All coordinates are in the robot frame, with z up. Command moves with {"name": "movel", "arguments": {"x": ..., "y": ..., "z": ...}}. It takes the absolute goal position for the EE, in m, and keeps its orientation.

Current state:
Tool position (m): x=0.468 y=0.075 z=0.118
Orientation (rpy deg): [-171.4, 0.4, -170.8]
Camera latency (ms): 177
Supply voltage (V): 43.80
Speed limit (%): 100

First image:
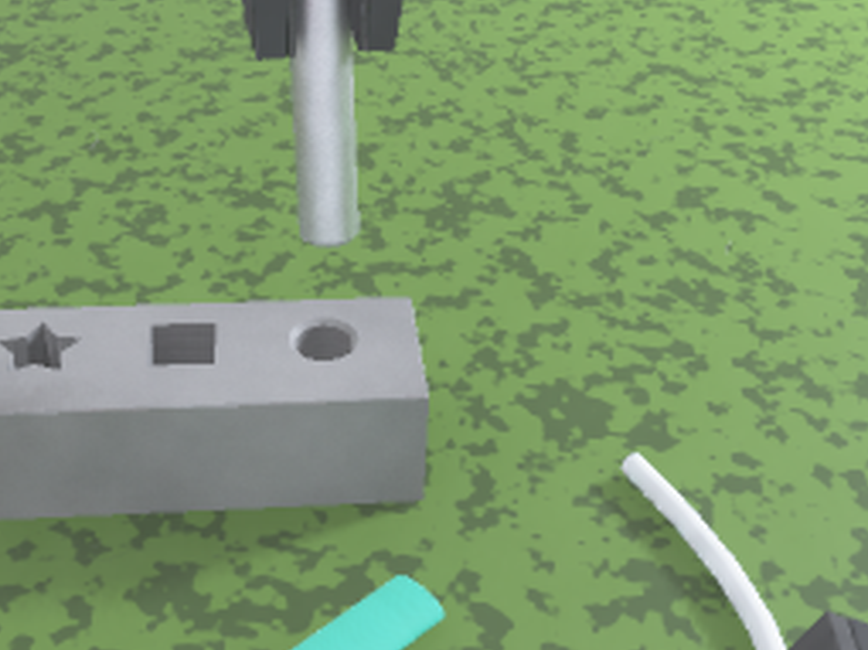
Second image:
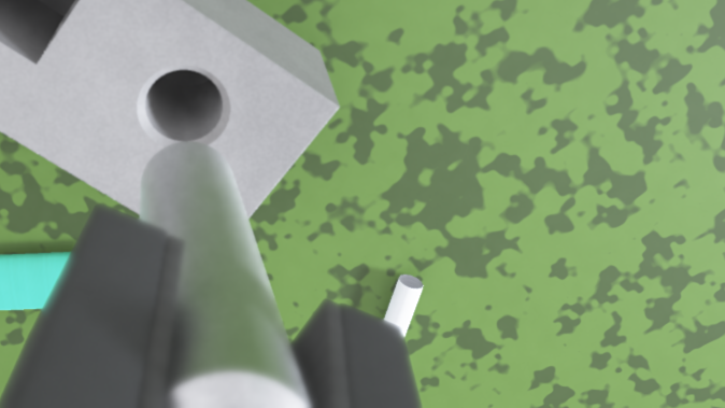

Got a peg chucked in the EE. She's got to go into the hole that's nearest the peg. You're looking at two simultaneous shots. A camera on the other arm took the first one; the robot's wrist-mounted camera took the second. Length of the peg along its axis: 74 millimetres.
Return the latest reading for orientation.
[-171.4, 0.4, -170.8]

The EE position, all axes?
x=0.468 y=0.075 z=0.118
